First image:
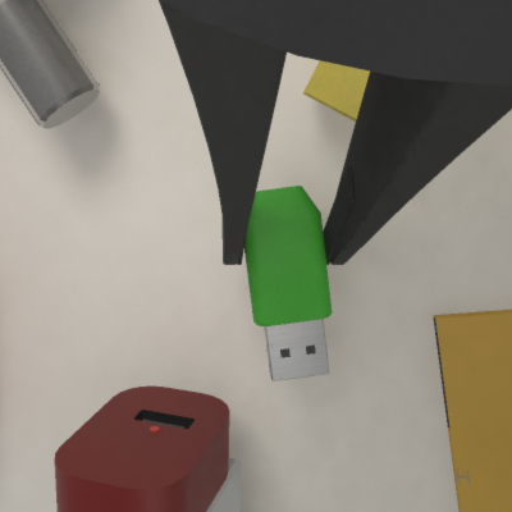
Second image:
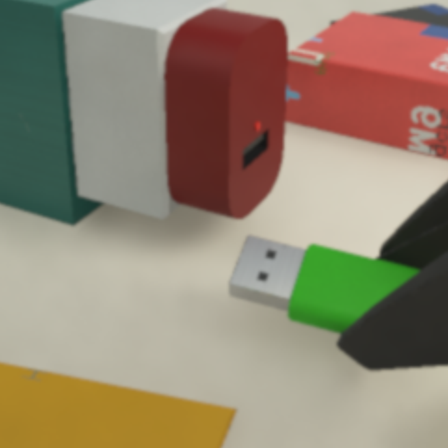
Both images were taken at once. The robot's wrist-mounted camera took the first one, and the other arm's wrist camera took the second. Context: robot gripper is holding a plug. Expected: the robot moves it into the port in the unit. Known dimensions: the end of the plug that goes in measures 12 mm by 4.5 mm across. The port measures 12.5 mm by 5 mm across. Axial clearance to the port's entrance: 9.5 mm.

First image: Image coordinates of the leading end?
(299, 375)
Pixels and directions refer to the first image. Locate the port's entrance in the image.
(164, 419)
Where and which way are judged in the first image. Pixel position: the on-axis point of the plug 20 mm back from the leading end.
(288, 281)
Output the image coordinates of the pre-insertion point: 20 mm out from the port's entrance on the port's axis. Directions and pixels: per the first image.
(163, 330)
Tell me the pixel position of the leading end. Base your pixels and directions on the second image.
(238, 264)
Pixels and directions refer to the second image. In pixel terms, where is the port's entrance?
(256, 149)
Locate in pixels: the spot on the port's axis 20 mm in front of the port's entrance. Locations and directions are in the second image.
(343, 169)
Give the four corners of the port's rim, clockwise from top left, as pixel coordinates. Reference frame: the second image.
(242, 149), (269, 127), (268, 148), (242, 171)
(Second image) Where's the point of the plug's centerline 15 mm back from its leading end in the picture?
(313, 284)
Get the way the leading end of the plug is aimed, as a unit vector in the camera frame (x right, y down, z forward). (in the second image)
[-0.96, -0.23, 0.18]
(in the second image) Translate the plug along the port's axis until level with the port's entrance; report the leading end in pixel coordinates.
(195, 252)
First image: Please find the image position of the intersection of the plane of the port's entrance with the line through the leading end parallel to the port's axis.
(297, 416)
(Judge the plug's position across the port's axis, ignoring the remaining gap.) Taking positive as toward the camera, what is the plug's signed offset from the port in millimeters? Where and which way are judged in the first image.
-3.3 mm
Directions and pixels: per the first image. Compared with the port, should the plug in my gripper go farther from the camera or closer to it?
It should go closer to the camera.
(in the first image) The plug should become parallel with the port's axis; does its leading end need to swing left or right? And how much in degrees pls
8 degrees left
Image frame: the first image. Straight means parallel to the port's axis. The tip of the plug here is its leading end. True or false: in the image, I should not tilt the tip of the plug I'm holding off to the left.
False
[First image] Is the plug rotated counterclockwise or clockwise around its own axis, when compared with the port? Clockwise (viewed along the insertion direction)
Counterclockwise
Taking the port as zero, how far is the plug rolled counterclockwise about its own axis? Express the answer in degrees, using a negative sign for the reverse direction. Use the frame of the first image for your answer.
21
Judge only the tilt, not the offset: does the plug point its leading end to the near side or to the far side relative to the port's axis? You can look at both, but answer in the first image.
Near side
